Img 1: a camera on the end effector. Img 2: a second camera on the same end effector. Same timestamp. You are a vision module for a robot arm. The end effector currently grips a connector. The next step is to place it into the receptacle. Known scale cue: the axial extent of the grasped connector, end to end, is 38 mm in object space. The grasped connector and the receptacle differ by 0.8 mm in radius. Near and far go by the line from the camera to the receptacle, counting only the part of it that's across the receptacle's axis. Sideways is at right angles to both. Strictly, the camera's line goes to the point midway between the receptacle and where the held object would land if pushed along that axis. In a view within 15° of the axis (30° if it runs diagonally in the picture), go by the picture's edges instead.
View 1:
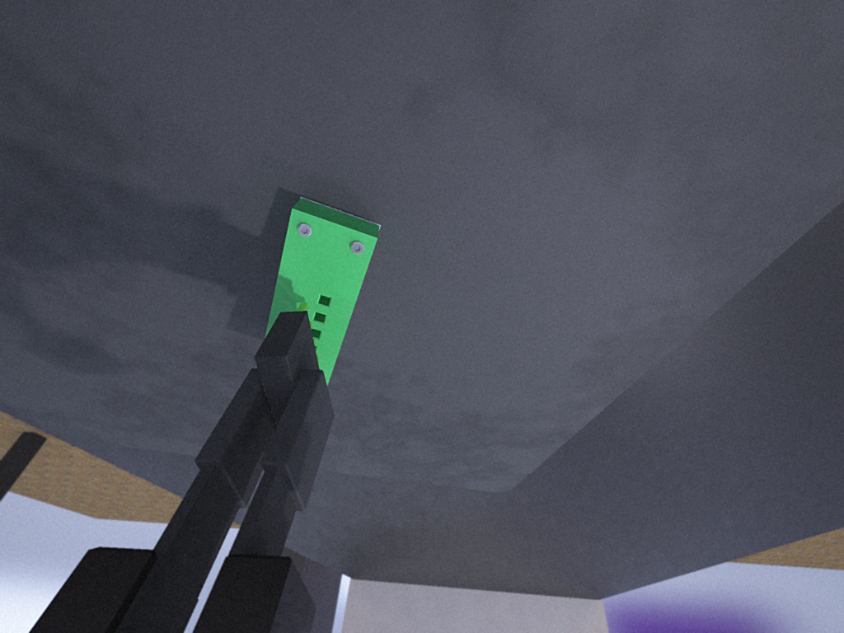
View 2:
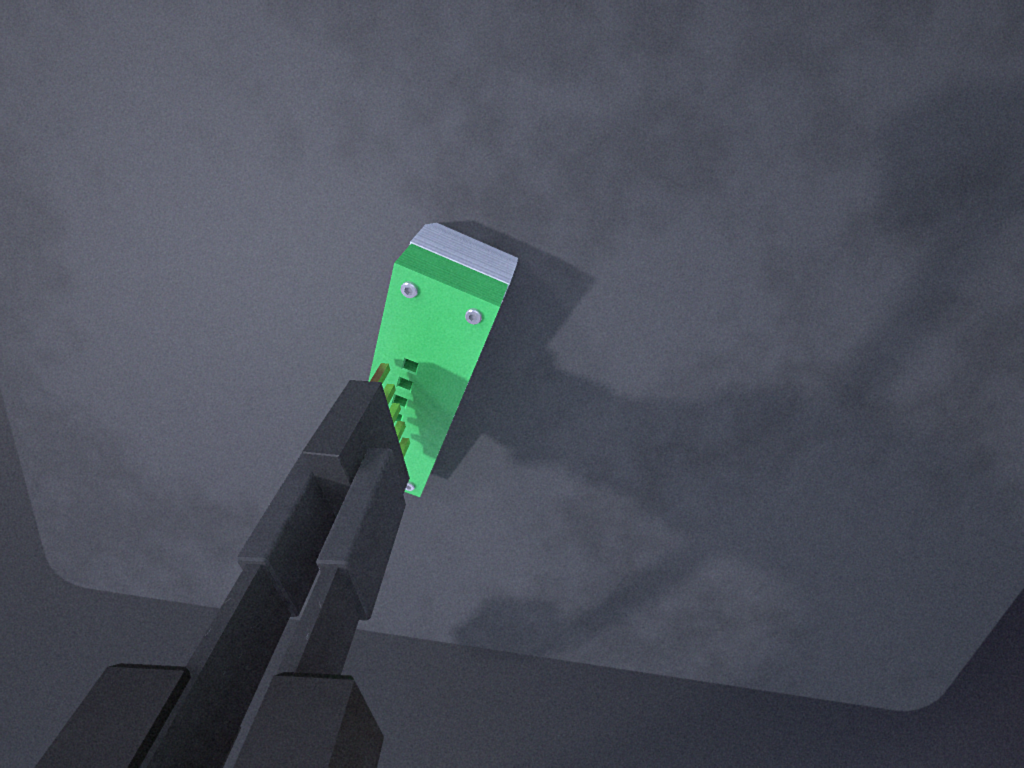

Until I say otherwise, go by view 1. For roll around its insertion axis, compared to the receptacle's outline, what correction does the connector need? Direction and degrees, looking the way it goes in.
Clockwise 23°
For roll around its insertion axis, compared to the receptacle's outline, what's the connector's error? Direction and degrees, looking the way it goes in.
Counterclockwise 23°
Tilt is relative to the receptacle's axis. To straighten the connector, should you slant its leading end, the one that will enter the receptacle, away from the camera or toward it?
toward
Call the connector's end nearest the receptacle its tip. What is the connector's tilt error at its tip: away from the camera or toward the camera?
The tip is off by 2° away from the camera.
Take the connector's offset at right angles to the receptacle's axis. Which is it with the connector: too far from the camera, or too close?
Too far from the camera, 1 mm.
